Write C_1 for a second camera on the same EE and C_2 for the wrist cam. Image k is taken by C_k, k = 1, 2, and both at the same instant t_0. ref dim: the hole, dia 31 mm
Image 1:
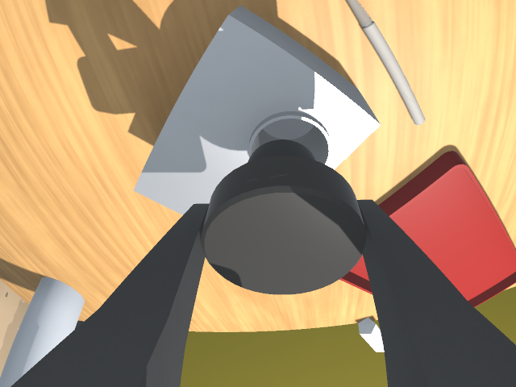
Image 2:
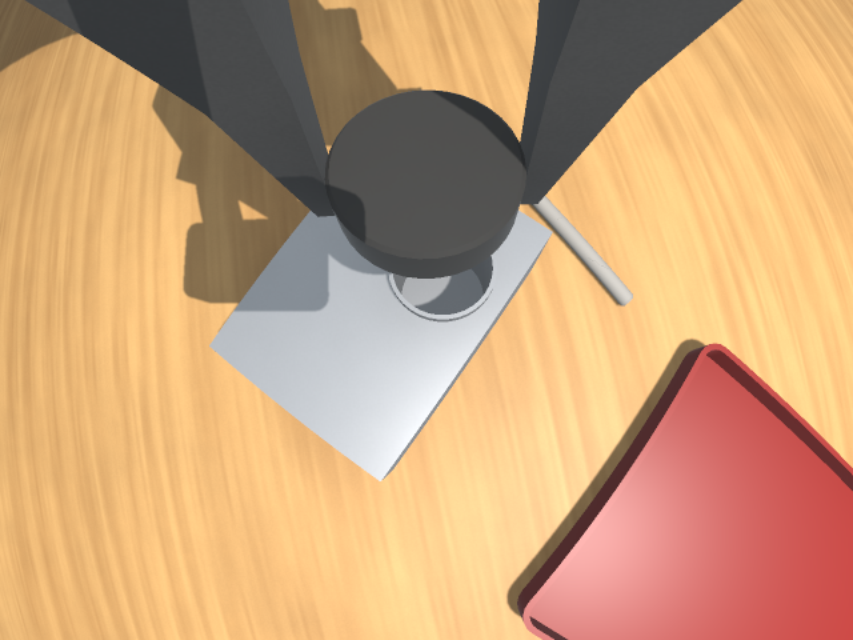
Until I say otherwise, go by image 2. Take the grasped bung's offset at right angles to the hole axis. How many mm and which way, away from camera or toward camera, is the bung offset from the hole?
3.7 mm away from the camera.

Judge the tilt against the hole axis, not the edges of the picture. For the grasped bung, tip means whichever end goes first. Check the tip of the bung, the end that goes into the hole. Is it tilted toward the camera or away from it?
Toward the camera

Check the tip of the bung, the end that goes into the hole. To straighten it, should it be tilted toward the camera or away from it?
Away from it

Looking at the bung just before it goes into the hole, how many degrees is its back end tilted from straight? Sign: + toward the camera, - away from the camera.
-2°

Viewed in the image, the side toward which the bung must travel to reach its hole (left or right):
Right
